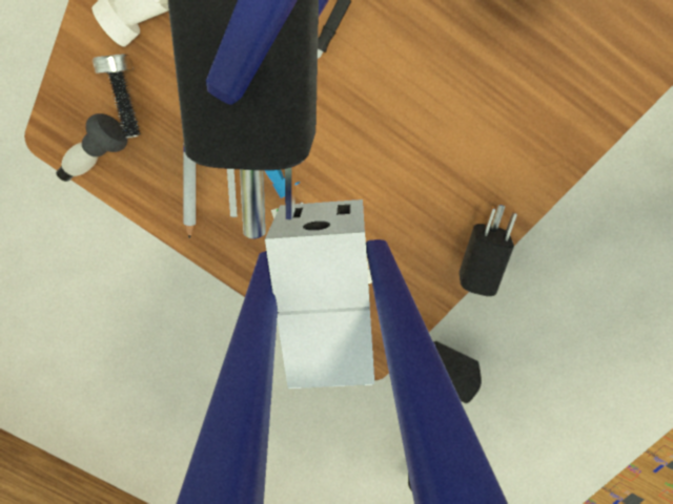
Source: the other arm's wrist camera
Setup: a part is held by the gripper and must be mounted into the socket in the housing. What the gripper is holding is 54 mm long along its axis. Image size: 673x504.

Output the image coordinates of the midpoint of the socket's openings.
(318, 217)

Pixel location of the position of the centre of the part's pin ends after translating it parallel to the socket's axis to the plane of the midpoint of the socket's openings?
(261, 238)

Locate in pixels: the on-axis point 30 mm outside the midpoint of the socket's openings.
(305, 92)

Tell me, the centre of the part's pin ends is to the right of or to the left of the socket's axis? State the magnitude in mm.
14.0 mm left

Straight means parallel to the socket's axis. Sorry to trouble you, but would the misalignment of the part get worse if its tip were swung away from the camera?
Yes

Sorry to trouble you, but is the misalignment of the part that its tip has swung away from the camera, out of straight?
Yes

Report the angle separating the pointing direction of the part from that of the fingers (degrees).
30

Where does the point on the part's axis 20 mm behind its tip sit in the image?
(256, 135)

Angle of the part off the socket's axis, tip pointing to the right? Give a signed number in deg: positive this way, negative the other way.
-6

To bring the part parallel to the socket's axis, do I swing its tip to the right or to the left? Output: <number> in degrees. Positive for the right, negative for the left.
6

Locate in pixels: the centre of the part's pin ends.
(259, 223)

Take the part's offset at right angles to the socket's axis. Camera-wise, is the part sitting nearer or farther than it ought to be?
nearer

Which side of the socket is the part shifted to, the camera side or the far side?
The camera side, 9.7 mm.

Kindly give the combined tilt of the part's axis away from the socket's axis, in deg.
9
